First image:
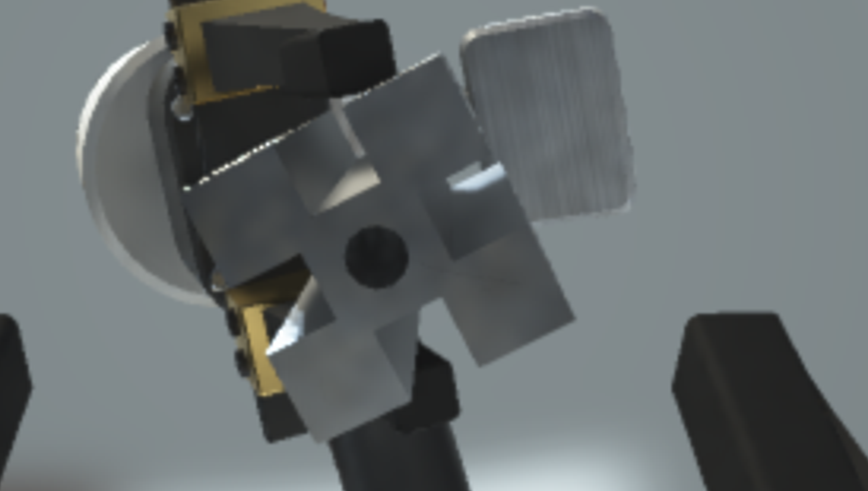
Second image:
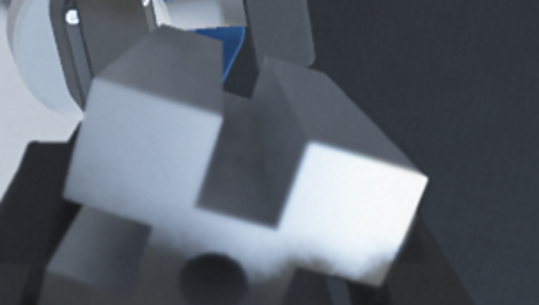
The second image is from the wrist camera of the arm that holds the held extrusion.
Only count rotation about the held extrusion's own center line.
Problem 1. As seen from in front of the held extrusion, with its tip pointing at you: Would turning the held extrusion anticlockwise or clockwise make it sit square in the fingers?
Clockwise
